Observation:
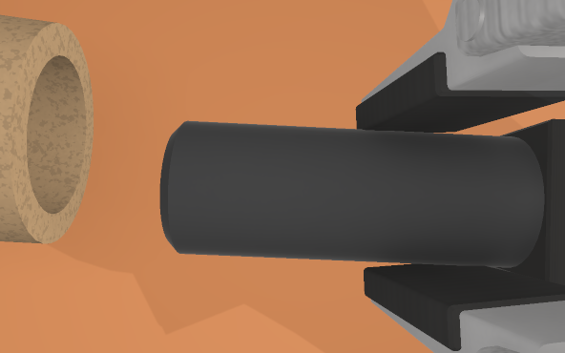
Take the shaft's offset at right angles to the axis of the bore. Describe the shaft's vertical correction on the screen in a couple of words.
Move it up
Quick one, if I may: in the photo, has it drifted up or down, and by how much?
Down, 8.1 mm
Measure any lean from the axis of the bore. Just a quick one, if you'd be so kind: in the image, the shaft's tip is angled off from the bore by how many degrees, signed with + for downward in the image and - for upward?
+2°
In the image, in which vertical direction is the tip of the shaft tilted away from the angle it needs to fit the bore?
Down
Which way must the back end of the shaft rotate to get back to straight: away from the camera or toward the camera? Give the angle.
Away from the camera, 9°
